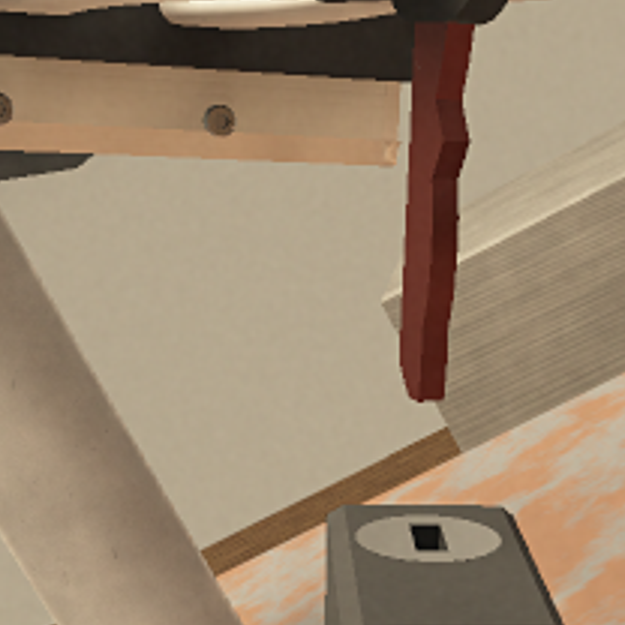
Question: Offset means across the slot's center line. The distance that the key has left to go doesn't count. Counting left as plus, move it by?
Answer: -0.7 mm
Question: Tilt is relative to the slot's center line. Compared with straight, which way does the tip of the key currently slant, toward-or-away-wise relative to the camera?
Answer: Toward the camera
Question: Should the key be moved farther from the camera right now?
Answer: No
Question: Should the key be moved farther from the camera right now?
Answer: No
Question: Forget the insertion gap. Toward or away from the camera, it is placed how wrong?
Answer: Too far away from the camera
